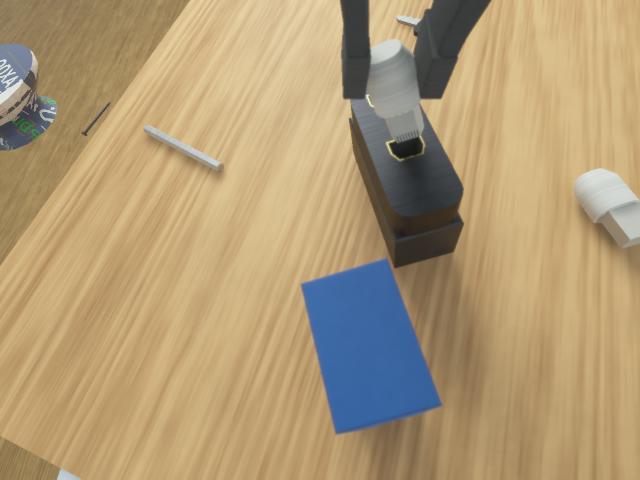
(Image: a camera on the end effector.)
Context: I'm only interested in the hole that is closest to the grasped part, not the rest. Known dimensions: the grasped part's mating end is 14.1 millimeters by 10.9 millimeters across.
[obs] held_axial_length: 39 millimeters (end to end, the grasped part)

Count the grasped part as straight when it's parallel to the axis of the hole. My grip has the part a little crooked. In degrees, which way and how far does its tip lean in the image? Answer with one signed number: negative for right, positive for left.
-16°
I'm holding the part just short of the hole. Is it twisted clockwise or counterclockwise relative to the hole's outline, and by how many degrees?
Clockwise, 13 degrees.
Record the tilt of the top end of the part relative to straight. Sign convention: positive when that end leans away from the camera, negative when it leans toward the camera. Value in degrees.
3°
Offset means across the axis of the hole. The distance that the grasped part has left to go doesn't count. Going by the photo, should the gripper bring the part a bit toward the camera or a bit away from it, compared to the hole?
A bit toward the camera, 4.0 mm.
